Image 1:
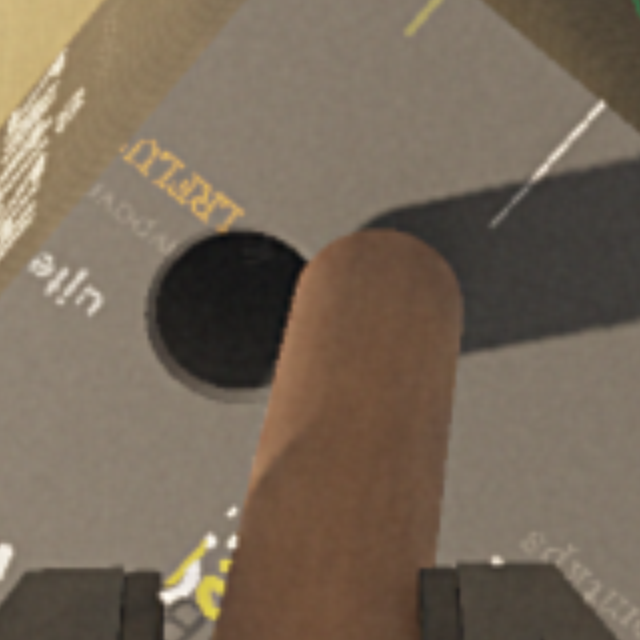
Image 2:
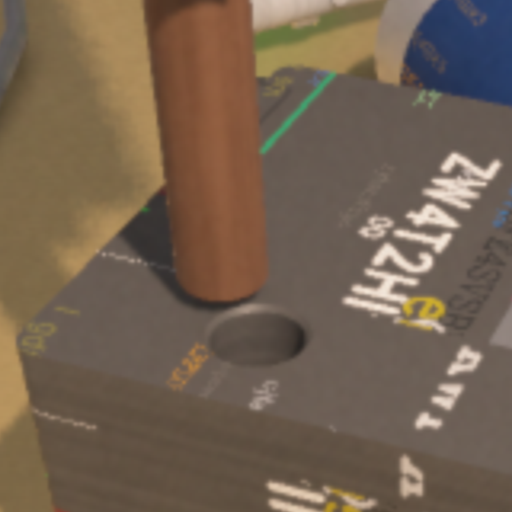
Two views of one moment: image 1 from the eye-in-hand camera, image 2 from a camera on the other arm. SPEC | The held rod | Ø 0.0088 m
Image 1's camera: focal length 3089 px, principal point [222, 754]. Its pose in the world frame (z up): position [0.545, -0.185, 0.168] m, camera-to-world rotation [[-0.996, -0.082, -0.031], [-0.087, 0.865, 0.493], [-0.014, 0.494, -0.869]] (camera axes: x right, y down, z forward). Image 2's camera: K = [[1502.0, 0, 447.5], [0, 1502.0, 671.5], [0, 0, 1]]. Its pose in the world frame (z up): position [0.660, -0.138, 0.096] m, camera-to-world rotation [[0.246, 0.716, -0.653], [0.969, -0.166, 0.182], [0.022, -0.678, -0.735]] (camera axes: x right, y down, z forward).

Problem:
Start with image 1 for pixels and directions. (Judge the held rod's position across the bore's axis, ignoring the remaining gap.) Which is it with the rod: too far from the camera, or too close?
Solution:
Too close to the camera, 1.1 mm.

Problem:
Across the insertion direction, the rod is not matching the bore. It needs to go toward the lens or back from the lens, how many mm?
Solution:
Back from the lens, 1.1 mm.

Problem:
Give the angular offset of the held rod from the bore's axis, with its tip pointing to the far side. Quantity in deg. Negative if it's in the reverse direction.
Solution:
1

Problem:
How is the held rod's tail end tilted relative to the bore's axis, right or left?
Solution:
Left
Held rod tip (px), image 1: [378, 310]
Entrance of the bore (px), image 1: [240, 315]
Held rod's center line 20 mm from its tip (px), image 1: [351, 464]
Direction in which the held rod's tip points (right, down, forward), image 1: [0.11, -0.48, 0.87]
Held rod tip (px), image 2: [222, 271]
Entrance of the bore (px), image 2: [257, 334]
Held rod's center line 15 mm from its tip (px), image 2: [209, 130]
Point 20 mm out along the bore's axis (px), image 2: [240, 134]
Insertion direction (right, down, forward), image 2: [-0.02, 0.68, 0.73]
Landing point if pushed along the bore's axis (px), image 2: [224, 296]
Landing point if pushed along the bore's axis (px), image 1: [376, 291]

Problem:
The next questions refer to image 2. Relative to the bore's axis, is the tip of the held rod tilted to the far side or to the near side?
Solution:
Far side

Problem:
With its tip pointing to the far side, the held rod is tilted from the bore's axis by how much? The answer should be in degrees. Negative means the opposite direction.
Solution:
5
